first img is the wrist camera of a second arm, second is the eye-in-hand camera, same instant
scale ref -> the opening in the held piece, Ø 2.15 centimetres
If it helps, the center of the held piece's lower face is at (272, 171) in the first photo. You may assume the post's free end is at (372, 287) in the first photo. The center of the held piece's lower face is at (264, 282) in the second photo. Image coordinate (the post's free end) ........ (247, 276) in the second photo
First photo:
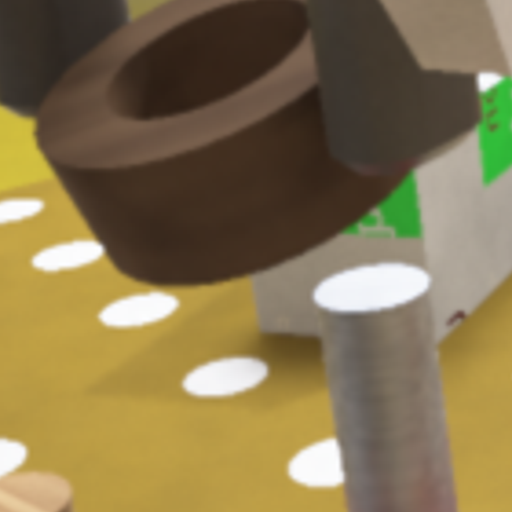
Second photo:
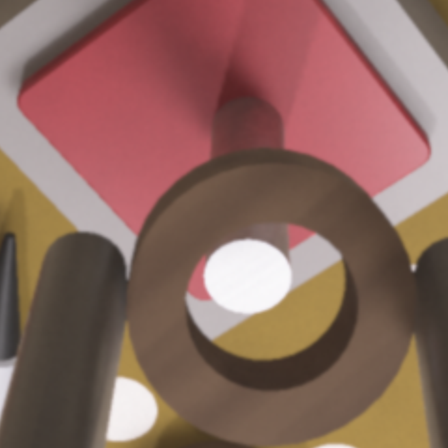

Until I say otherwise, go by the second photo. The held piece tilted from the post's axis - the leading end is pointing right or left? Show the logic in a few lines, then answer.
Leading end at (264, 282)
10 mm back along its center line: (269, 299)
If it were straight, that would be at (265, 324)
The difference has a component of 4.4 px right
At about 7.88 px/mm, that's 4.4 / 7.88 = 0.6 mm
Its back end leans asin(0.6 / 10) = 3° that way, so its leading end points left
=> left
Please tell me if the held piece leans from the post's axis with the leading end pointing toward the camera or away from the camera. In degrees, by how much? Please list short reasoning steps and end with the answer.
Leading end at (264, 282)
10 mm back along its center line: (269, 299)
If it were straight, that would be at (265, 324)
The difference has a component of 22.4 px toward the camera
At about 6.53 px/mm, that's 22.4 / 6.53 = 3.4 mm
Its back end leans asin(3.4 / 10) = 20° that way, so its leading end points away from the camera
=> away, 20°
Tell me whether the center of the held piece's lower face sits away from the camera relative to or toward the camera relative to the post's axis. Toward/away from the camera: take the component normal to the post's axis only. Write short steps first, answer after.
The second photo: leading end at (264, 282), post at (247, 276)
The first photo: leading end at (272, 171), post at (372, 287)
Let g be the gap along the axis, d the offset away from the second photo's camera, and s the offset to the right in the second photo
s ≈ 2.4 mm
In the second photo it looks 0.7 mm out along the axis: 0.54 g + 0.84 d - 0.01 s = 0.7
In the first photo it looks 13.3 mm out along the axis: 0.93 g + 0.27 d + 0.25 s = 13.3
Solving: g = 16.5 mm, d = -9.7 mm
=> toward
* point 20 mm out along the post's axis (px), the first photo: (348, 114)
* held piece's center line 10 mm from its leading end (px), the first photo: (229, 93)
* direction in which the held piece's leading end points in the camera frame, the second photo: [-0.04, -0.23, 0.97]
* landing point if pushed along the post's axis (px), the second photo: (263, 219)
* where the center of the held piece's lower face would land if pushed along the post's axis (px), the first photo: (295, 318)
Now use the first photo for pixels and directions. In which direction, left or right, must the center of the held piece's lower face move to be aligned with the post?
right
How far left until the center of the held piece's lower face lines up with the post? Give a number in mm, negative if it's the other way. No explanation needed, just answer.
-8.5
